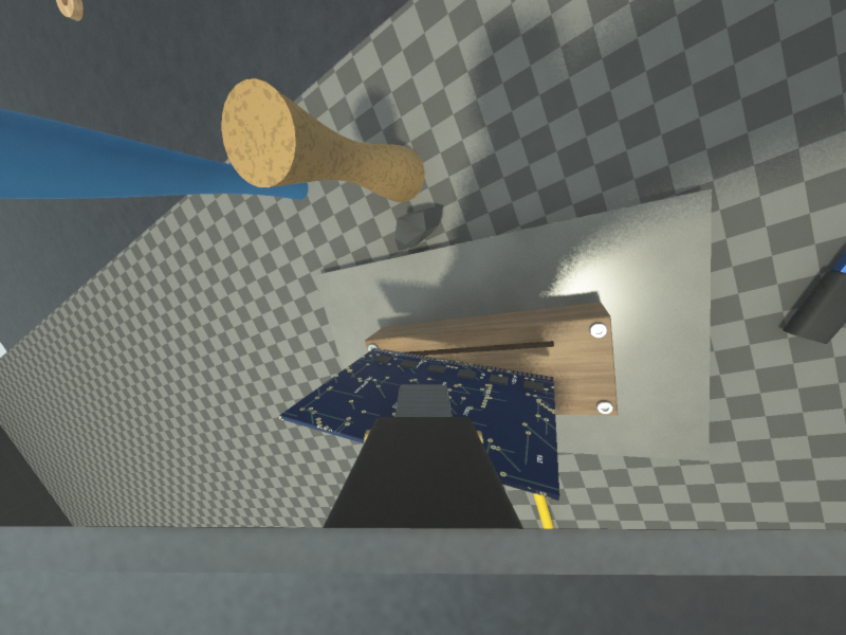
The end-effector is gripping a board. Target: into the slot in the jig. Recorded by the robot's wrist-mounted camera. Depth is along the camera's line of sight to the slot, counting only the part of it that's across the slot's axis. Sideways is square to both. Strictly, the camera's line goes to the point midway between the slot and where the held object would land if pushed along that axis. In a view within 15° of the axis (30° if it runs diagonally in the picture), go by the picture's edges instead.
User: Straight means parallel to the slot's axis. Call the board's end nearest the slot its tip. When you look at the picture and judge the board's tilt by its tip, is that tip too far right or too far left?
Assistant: The tip is too far right.
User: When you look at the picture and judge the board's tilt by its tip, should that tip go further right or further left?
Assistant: The tip should go further left.
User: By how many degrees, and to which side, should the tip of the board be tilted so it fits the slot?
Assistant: 1.8° to the left
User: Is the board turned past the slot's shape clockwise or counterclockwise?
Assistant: clockwise
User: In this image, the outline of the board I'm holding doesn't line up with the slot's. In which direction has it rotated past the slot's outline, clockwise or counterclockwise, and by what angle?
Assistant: Clockwise, 12.9°.
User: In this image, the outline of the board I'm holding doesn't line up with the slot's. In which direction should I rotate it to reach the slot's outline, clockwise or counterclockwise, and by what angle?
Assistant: Counterclockwise, 12.9°.
